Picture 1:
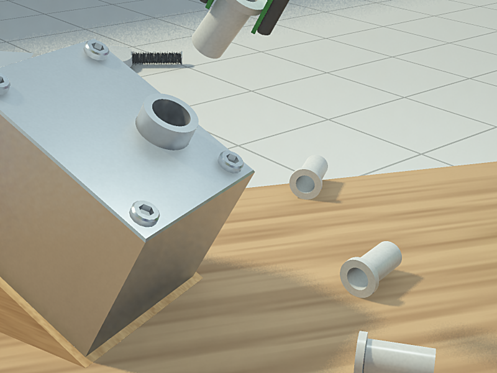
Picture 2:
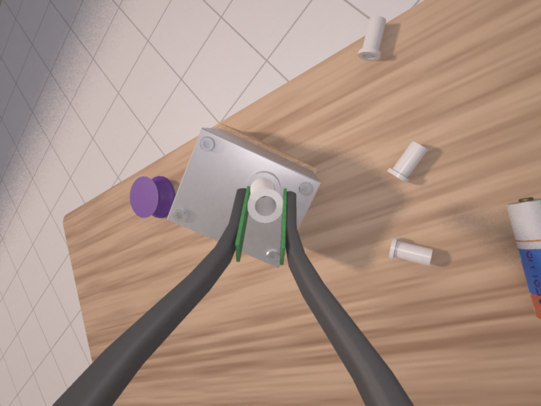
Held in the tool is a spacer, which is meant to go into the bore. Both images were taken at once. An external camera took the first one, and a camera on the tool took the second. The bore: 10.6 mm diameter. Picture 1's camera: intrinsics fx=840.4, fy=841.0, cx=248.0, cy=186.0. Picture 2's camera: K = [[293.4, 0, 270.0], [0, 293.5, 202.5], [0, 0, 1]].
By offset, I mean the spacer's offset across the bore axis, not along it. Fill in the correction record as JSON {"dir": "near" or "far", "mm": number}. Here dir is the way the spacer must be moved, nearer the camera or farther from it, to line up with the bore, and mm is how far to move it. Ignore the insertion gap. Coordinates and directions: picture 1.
{"dir": "near", "mm": 4}

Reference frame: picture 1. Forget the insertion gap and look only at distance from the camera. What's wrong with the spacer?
Too far from the camera.

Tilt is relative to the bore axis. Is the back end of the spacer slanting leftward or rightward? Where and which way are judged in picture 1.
It slants rightward.

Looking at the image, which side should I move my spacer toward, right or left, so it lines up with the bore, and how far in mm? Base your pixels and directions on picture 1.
Left, 1 mm

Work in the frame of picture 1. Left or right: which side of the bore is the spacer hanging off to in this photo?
right

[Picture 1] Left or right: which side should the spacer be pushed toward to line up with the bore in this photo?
left

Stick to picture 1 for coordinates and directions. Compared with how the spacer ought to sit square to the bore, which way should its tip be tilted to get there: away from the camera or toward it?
Toward it

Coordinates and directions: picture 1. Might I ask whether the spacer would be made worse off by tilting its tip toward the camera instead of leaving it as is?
No
